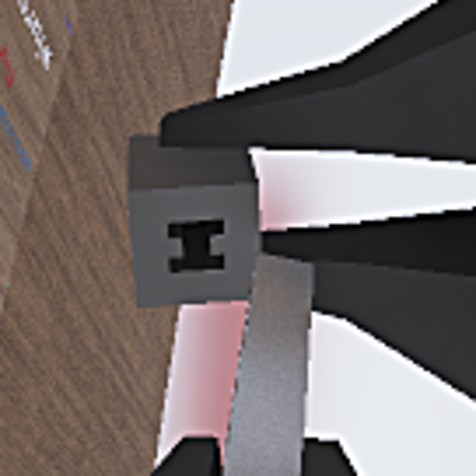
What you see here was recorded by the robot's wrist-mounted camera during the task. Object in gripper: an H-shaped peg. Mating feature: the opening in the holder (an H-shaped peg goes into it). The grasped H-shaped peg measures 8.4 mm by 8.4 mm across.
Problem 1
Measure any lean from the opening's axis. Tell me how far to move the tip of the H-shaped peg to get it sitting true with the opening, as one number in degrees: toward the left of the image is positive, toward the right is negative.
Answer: 9°
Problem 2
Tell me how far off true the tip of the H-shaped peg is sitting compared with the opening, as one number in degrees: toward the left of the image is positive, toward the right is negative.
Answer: -9°
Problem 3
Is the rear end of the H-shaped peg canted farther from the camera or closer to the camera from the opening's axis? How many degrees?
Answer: Closer, 1 deg
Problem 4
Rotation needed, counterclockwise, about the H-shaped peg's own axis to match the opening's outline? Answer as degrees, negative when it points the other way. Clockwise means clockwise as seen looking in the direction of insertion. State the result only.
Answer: +12
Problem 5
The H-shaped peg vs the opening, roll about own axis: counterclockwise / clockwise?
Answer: Clockwise
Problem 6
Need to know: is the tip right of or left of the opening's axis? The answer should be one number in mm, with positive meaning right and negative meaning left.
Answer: +11.8
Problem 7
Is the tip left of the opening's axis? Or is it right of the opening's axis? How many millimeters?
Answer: Right, 11.8 mm
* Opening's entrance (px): (196, 247)
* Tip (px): (280, 283)
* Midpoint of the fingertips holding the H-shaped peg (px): (261, 460)
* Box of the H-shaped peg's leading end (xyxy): [248, 253, 312, 312]
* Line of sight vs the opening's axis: 24 deg
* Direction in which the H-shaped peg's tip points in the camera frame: [0.02, -0.57, 0.82]
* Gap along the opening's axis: 15.8 mm
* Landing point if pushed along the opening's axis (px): (269, 240)
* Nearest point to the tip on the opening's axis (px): (201, 290)
